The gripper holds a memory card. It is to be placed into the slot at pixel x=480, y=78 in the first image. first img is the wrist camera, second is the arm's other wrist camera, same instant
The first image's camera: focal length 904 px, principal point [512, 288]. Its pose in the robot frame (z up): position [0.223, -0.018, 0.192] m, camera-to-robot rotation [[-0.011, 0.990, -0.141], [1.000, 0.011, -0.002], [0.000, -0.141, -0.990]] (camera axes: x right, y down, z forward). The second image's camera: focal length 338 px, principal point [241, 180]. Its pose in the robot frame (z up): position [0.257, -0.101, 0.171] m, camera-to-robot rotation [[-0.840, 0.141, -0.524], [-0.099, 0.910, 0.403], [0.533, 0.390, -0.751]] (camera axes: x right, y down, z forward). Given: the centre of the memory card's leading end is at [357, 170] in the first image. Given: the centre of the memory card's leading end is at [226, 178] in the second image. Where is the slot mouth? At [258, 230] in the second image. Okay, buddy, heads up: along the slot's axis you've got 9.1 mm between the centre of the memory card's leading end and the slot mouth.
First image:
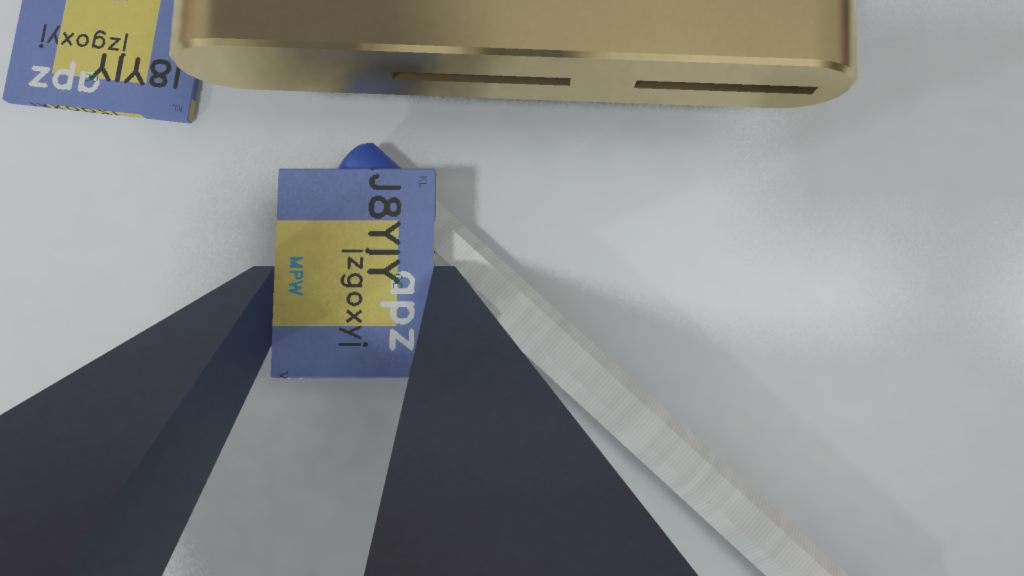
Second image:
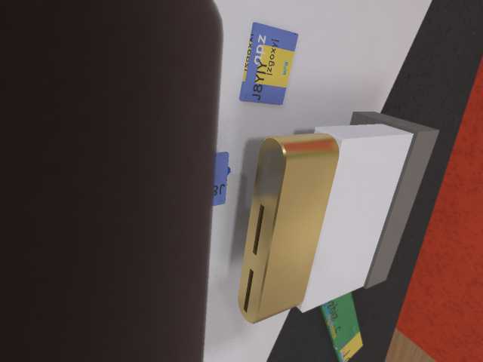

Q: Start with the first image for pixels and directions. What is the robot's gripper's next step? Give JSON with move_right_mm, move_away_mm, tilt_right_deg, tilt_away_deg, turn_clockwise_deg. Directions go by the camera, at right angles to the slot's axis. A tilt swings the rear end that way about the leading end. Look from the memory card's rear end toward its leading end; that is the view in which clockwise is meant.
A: {"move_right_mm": 17.0, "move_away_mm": -18.5, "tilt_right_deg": -2, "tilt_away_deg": 0, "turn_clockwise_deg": 0}
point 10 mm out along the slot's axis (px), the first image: [477, 149]
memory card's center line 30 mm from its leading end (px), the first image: [353, 364]
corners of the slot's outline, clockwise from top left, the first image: [389, 71], [571, 78], [569, 85], [392, 79]
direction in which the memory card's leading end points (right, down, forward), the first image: [0.00, -0.99, 0.14]
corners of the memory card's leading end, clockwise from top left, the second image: [226, 151], [229, 153], [225, 203], [223, 201]
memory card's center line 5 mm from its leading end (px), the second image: [216, 180]
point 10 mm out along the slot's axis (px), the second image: [238, 235]
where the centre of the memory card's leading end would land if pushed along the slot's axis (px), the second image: [243, 176]
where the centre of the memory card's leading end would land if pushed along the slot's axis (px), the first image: [361, 113]
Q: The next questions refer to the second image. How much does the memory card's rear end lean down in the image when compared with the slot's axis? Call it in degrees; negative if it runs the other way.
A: 2
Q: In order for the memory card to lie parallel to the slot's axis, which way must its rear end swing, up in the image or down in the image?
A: up
